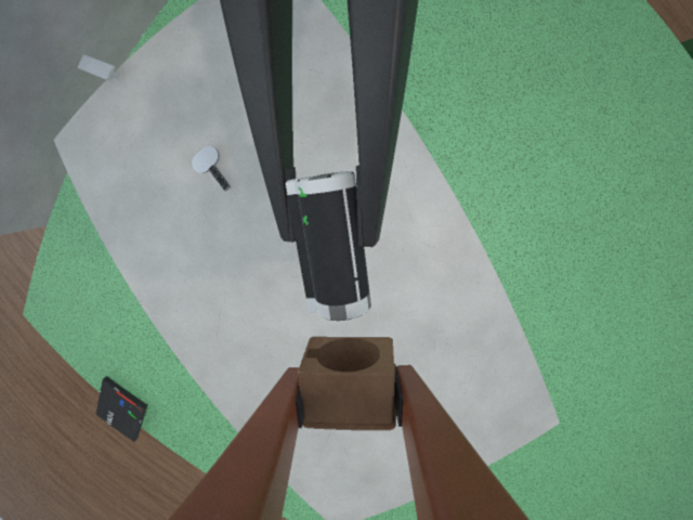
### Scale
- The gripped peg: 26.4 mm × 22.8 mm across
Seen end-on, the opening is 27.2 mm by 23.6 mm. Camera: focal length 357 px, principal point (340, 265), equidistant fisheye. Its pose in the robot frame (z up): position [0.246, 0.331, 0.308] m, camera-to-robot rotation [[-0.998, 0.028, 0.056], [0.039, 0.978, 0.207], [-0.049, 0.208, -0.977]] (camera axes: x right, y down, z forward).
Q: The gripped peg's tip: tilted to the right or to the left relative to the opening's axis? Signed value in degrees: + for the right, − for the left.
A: +5.4

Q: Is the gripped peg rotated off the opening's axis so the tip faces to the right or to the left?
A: right

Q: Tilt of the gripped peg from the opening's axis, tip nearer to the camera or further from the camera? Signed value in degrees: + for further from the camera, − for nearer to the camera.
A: -0.8

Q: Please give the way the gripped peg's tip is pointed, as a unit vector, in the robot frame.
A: [-0.09, 0.99, -0.10]

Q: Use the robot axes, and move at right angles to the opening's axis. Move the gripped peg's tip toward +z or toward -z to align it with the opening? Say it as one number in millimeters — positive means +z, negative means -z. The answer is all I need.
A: +24.1

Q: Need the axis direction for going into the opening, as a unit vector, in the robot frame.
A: [0.00, 0.99, -0.11]

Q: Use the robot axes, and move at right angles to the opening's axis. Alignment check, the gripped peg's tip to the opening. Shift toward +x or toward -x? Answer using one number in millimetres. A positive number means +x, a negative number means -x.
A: -1.9

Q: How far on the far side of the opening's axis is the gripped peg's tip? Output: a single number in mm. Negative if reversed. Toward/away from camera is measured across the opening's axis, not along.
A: +24.3

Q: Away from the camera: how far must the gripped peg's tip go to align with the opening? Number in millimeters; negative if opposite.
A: -24.3

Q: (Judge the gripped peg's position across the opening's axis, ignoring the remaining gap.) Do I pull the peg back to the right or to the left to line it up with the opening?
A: right

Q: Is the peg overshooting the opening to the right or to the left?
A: left

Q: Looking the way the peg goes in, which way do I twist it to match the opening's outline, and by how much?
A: Counterclockwise, 6.3°

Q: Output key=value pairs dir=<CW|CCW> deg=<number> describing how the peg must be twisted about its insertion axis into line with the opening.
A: dir=CCW deg=6.3
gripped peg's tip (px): (344, 309)
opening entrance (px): (348, 353)
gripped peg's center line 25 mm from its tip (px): (336, 252)
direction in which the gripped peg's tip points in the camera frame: [0.14, 0.95, 0.29]
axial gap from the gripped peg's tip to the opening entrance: 6.8 mm
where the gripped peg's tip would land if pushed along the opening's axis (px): (345, 323)
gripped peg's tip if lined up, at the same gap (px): (347, 337)
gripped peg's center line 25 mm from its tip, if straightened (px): (342, 252)
